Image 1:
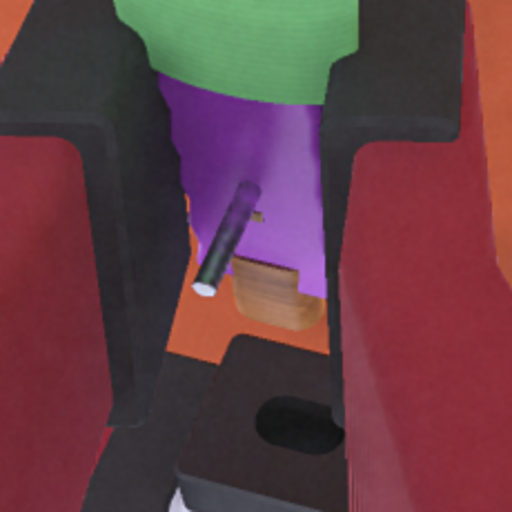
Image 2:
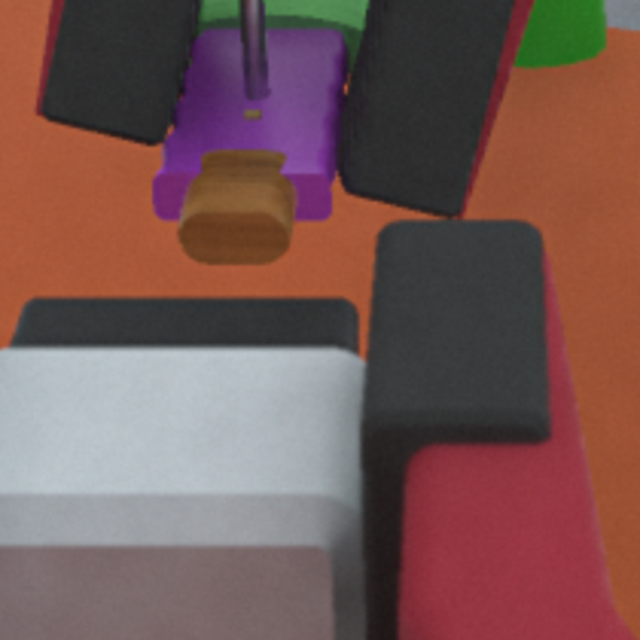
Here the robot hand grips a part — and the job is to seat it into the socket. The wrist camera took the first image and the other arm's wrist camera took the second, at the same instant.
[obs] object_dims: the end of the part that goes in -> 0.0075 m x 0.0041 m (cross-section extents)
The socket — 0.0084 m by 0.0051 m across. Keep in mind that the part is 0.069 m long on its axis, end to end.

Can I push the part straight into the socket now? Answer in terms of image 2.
Yes. It's lined up and straight, so push it straight in.

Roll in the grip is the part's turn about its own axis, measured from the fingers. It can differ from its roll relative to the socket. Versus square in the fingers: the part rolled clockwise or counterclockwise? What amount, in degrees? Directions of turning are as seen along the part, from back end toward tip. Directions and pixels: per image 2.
Clockwise, 15.4°
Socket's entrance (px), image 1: (300, 425)
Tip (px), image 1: (280, 304)
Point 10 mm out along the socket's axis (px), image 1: (291, 369)
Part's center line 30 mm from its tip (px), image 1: (242, 68)
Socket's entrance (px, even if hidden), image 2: (198, 411)
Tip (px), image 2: (233, 238)
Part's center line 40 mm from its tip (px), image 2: (281, 3)
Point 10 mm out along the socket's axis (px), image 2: (215, 325)
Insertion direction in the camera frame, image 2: [0.00, 0.52, -0.85]
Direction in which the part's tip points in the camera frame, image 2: [0.00, 0.53, -0.85]
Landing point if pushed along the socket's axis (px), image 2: (200, 407)
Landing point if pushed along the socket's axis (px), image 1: (300, 427)
